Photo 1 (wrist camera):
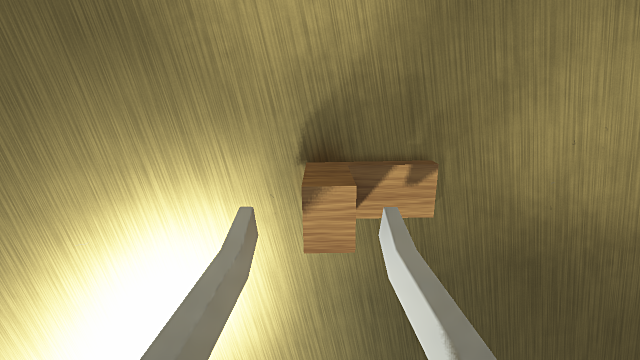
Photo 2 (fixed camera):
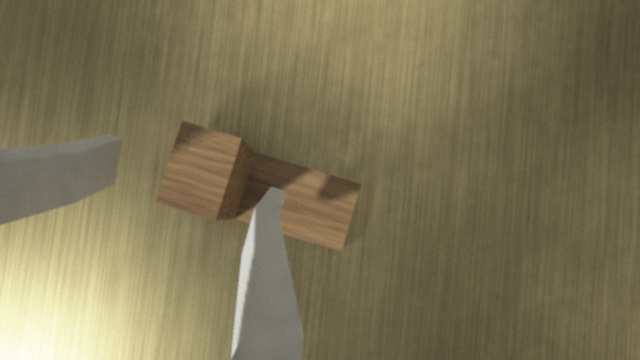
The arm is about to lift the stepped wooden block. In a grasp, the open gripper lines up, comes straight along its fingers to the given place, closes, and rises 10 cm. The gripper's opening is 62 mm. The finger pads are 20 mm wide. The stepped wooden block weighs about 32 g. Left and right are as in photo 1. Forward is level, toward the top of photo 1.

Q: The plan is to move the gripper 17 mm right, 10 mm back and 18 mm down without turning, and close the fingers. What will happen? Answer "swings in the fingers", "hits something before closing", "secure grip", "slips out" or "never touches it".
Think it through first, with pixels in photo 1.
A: Open fingertips: [293, 224] and [402, 224]
Their height above the table: 17 mm
Way in: clear.
The fingers overlap it by 27 mm from their tips.
Width at the pads: 23 mm
Once gripped, the pads press on it head-on.
Weight: about 32 g
Center of mass: [348, 197]
The pads can hold that.
Answer: secure grip

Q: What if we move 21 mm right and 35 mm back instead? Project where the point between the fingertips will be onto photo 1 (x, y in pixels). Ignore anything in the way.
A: [357, 283]
